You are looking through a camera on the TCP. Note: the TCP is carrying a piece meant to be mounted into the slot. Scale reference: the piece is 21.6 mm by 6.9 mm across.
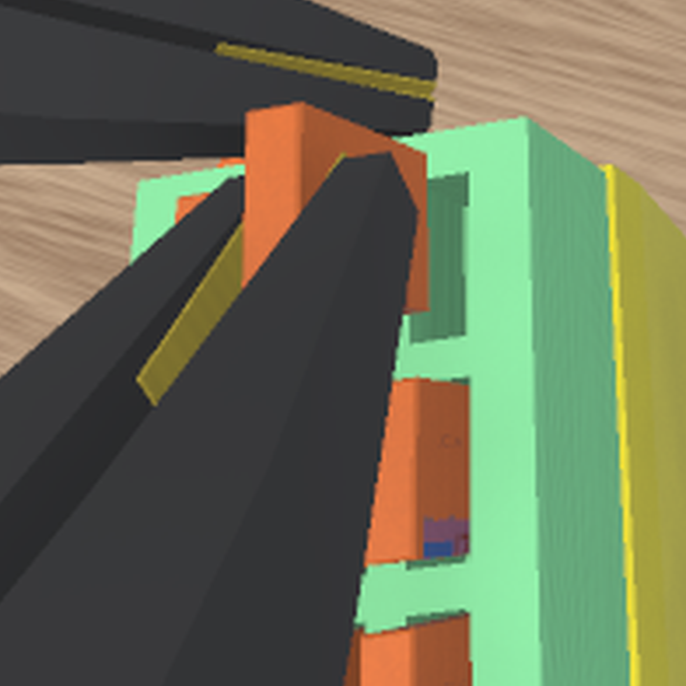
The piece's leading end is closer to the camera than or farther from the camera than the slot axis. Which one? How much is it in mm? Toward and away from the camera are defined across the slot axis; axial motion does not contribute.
farther, 1 mm
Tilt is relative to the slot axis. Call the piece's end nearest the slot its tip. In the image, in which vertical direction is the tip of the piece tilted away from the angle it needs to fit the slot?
Up
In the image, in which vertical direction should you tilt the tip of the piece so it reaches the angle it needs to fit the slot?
Down
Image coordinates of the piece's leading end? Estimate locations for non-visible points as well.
[405, 234]
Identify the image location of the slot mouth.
[439, 256]
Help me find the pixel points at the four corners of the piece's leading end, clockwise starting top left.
[384, 163], [424, 157], [427, 308], [385, 315]
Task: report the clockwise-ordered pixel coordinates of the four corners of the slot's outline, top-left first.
[411, 181], [468, 171], [469, 335], [409, 344]
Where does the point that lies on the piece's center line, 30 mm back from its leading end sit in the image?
[277, 200]
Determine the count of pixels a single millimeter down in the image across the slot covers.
7.3
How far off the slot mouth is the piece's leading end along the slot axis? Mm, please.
10 mm
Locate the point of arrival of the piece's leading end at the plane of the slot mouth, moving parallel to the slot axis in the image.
[439, 247]
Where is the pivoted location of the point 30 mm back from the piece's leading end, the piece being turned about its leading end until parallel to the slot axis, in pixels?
[278, 184]
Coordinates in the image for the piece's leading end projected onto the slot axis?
[406, 243]
